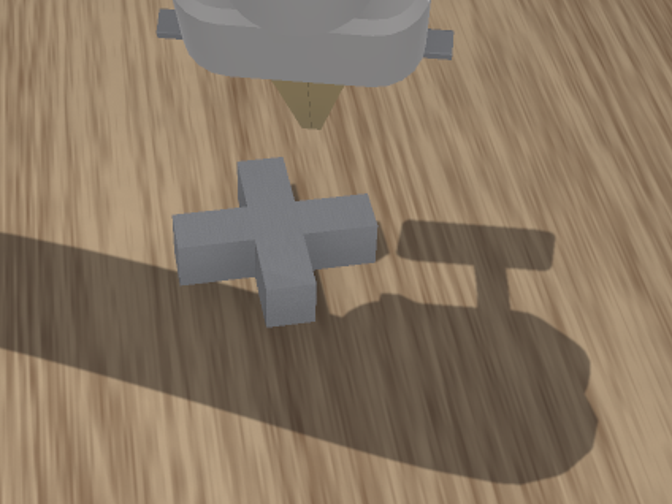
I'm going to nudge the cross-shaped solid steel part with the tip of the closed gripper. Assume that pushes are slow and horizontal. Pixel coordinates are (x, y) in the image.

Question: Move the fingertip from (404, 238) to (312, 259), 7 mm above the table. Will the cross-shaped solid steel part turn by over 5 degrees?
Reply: Yes
